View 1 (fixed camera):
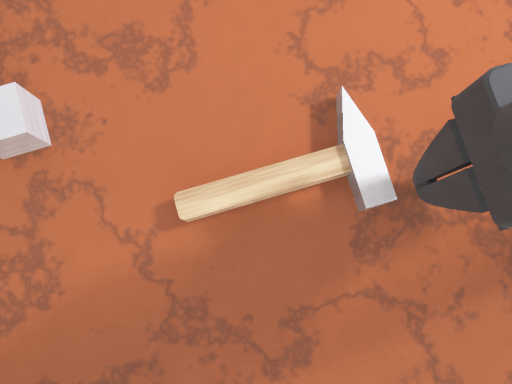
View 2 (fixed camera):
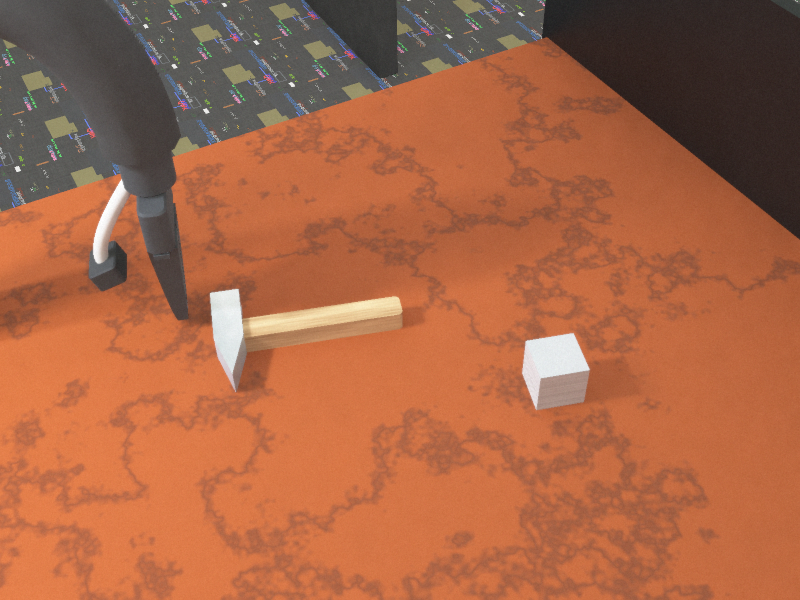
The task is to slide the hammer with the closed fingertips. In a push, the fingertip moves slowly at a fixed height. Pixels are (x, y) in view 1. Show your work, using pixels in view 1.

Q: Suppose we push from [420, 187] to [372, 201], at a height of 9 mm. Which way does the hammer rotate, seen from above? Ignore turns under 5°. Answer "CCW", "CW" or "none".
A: Center of mass: [353, 160]
Looking along the push, its line passes 42 mm left of the center of mass.
Pushing on the left turns it clockwise.
Answer: CW
